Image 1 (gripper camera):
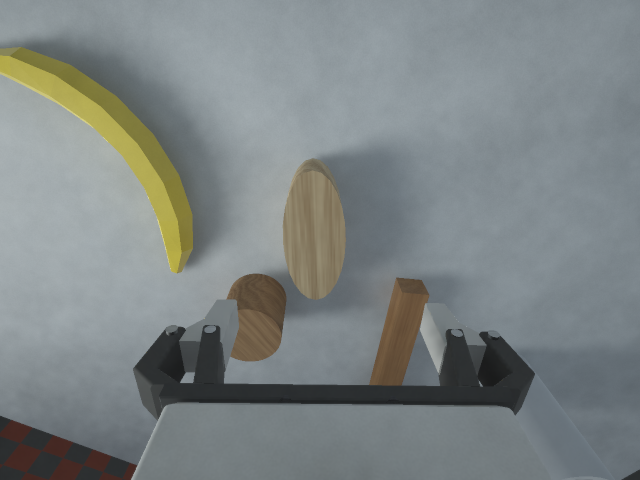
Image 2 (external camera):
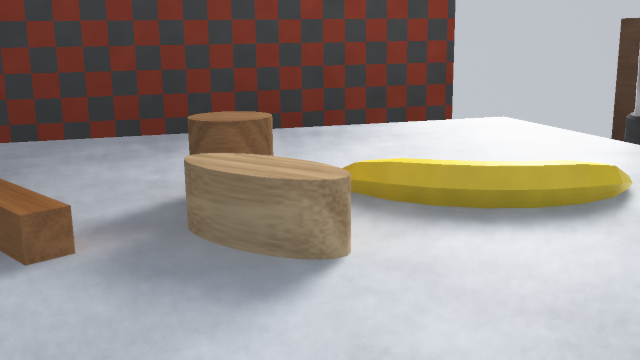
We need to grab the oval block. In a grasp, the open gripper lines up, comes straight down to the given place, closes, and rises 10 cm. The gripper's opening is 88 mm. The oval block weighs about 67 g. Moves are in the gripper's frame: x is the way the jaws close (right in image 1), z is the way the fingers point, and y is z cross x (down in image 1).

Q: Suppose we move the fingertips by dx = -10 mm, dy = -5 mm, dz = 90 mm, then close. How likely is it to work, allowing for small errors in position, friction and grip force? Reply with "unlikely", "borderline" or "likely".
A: likely
